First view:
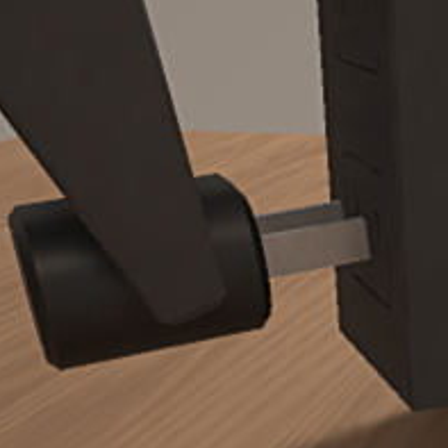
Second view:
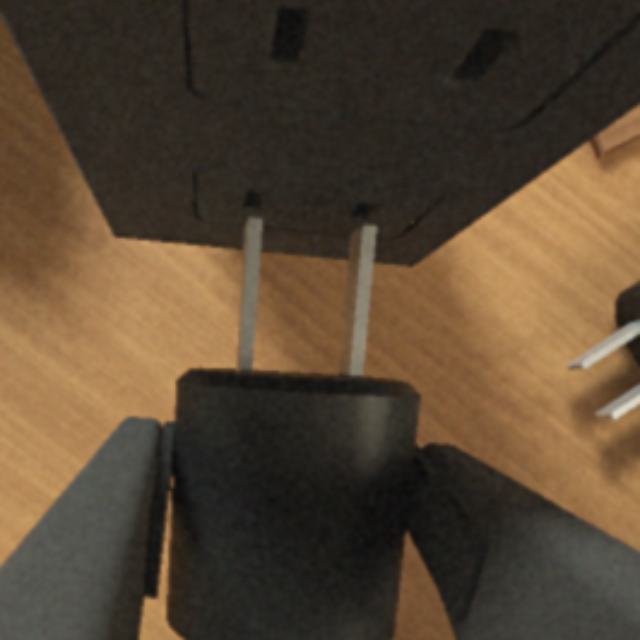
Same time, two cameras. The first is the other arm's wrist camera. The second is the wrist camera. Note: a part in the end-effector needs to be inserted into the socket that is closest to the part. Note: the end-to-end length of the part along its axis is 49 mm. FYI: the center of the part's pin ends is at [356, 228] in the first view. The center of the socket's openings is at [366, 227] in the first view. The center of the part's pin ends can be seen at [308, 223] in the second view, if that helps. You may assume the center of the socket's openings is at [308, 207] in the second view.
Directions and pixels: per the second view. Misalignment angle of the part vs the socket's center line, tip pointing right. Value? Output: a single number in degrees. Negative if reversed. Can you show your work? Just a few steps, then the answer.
Tip at [308, 223]
30 mm back along its center line: [289, 480]
If it were straight, that would be at [283, 483]
The difference has a component of 5.7 px right
At about 8.35 px/mm, that's 5.7 / 8.35 = 0.7 mm
Its tail end leans asin(0.7 / 30) = 1° that way, so its tip points left
So: -1
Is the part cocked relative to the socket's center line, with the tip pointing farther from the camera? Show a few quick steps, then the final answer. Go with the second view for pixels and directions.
If it were straight, the part would be seen about 75° from end-on
It's seen about 81° from end-on
Its tail end leans 81 - 75 = 6° farther from the camera, so its tip points closer to the camera
So: No
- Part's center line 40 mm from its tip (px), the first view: [93, 277]
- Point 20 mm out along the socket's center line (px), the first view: [238, 237]
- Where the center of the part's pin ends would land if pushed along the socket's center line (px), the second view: [310, 208]
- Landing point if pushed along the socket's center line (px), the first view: [366, 227]
